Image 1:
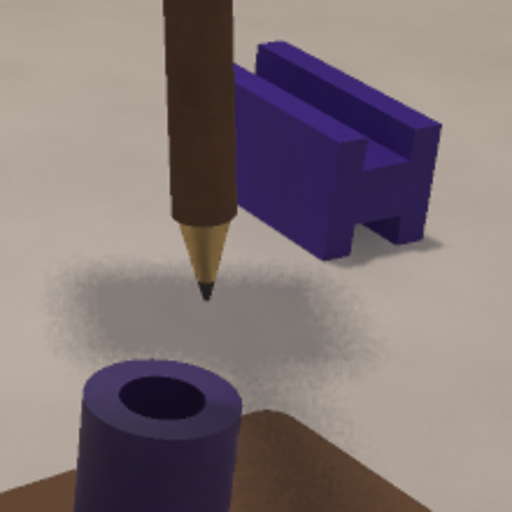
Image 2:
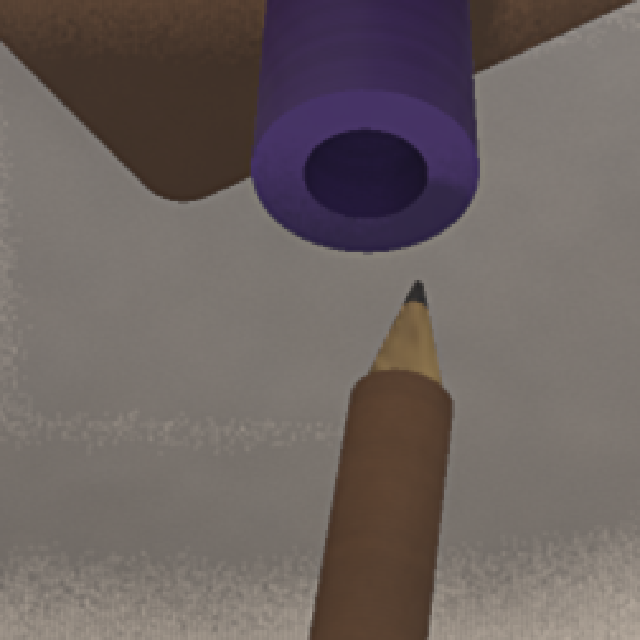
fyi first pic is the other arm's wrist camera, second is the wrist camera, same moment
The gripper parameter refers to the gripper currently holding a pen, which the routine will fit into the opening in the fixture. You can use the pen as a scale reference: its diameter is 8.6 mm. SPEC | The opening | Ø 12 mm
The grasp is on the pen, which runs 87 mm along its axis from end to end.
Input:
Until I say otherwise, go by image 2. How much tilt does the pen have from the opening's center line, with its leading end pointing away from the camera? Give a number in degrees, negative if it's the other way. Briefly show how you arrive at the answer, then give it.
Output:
If it were straight, the pen would be seen about 49° from end-on
It's seen about 49° from end-on
Its rear end leans 49 - 49 = 0°
Final answer: 0

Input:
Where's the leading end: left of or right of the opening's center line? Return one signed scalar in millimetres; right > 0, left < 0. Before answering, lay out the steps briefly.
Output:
Leading end at (418, 284), opening at (365, 174)
Gap along the axis ≈ 14.6 mm
Pushed straight in, it lands at (415, 165)
Its miss has a component of 50.3 px right
Scale that way ≈ 10.45 px/mm
Offset = 50.3 / 10.45 = 4.8 mm
Final answer: 4.8

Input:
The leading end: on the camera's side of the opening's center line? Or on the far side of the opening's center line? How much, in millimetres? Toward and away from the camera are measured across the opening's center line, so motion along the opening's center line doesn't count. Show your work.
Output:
Image 2: leading end at (418, 284), opening at (365, 174)
Image 1: leading end at (206, 299), opening at (162, 397)
Let g be the gap along the axis, d the offset away from image 2's camera, and s the offset to the right in image 2
s ≈ 4.8 mm
In image 2 it looks 9.5 mm out along the axis: 0.71 g + 0.7 d - 0.01 s = 9.5
In image 1 it looks 13.7 mm out along the axis: 0.87 g - 0.49 d + 0.08 s = 13.7
Solving: g = 14.6 mm, d = -1.2 mm
Final answer: camera's side, 1.2 mm

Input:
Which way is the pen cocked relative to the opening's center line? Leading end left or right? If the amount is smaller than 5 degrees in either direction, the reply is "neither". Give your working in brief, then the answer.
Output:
Leading end at (418, 284)
30 mm back along its center line: (374, 594)
If it were straight, that would be at (425, 598)
The difference has a component of 50.6 px left
At about 13.48 px/mm, that's 50.6 / 13.48 = 3.8 mm
Its rear end leans asin(3.8 / 30) = 7° that way, so its leading end points right
Final answer: right
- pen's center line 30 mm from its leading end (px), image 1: (200, 89)
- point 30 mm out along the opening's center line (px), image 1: (182, 197)
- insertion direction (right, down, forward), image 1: [-0.04, 0.88, 0.47]
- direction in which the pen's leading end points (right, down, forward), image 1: [0.08, 0.88, 0.46]
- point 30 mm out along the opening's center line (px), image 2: (362, 441)
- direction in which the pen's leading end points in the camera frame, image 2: [0.13, -0.58, 0.80]
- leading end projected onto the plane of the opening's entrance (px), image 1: (196, 394)
